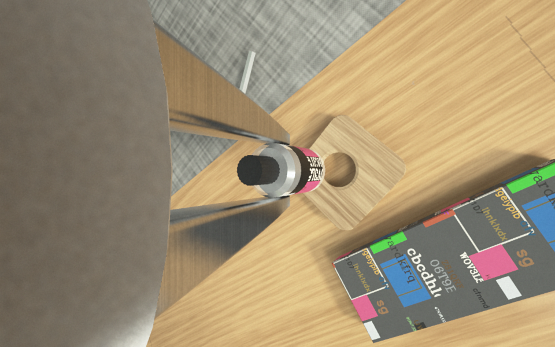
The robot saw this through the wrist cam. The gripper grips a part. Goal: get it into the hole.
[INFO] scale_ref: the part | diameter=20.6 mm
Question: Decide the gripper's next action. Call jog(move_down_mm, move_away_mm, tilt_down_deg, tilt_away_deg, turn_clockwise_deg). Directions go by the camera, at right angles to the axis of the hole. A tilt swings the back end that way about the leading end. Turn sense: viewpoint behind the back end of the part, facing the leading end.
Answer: jog(-0.3, 0.0, 0, 0, 0)
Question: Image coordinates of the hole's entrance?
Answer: (337, 169)
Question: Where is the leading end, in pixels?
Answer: (305, 170)
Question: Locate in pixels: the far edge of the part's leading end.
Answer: (290, 170)
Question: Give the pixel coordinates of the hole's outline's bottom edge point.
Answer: (337, 187)
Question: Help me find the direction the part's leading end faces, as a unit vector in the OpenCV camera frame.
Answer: [0.48, -0.01, 0.88]
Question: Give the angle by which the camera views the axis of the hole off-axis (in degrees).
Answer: 17°
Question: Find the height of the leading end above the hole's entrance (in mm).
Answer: 51 mm
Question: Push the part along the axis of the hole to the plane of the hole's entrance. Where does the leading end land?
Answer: (337, 170)
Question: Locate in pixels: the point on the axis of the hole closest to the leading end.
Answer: (305, 169)
